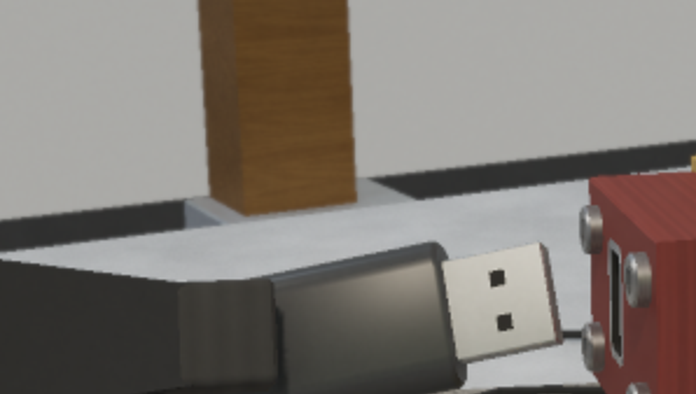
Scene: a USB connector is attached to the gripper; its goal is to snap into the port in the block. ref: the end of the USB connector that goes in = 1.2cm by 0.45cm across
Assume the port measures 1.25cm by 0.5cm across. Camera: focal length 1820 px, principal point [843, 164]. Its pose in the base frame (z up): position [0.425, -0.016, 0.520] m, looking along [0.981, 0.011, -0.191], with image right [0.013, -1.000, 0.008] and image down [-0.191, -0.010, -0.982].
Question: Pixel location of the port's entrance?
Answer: [616, 302]

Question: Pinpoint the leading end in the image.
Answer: [552, 292]

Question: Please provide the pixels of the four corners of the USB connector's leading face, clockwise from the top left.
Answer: [540, 240], [547, 246], [564, 344], [557, 340]

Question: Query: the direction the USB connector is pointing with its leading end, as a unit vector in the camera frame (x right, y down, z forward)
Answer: [0.98, -0.20, 0.01]

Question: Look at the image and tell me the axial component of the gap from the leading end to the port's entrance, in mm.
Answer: 7.5

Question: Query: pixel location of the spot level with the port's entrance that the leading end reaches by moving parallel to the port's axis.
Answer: [615, 287]

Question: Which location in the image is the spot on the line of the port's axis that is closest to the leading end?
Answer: [553, 307]

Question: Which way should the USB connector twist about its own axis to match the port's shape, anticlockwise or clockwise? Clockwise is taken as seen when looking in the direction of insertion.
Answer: clockwise

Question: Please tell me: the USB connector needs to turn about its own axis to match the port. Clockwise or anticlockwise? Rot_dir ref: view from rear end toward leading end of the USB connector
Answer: clockwise

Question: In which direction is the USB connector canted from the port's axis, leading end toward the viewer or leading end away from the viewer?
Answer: toward

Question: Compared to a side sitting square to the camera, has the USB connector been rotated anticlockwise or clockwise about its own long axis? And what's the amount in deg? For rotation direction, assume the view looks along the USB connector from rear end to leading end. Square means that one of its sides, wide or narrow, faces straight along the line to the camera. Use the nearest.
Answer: 9 deg anticlockwise

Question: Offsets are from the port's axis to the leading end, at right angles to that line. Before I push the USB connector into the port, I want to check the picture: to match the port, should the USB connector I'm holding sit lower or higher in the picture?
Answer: lower

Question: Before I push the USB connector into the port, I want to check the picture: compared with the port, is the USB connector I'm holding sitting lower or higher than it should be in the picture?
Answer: higher

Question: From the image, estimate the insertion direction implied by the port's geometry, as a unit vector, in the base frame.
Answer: [0.34, -0.94, 0.00]

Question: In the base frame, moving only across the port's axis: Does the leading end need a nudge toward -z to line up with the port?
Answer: yes

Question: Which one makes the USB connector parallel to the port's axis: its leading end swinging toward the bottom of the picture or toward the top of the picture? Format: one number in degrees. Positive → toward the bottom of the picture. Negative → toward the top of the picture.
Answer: 7

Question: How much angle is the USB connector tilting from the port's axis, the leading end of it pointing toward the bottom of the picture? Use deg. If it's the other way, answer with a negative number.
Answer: -7

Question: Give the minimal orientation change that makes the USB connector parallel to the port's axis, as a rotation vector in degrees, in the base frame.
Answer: [11, 4, 16]
